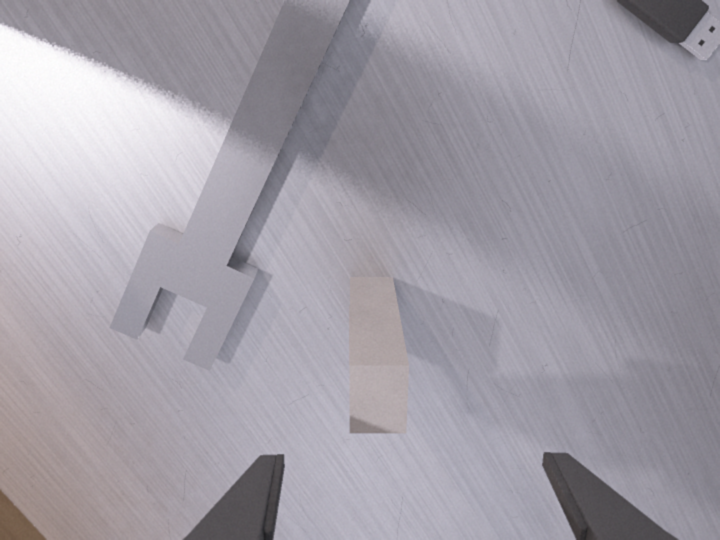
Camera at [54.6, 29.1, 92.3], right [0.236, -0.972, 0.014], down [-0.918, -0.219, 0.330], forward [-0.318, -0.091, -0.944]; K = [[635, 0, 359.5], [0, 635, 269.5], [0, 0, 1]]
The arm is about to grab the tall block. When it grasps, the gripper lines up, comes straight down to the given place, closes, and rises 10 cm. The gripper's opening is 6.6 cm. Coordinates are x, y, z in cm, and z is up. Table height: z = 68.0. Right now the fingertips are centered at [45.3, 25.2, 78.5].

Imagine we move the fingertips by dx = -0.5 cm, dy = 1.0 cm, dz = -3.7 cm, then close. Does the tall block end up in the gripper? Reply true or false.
true

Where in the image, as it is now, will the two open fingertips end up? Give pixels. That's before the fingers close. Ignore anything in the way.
[263, 392] and [474, 391]

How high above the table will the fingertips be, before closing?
6.8 cm

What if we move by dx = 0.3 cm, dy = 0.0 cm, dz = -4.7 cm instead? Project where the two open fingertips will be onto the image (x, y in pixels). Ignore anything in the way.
[301, 364] and [505, 362]

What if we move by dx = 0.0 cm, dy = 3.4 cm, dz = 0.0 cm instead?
[150, 433] and [413, 432]
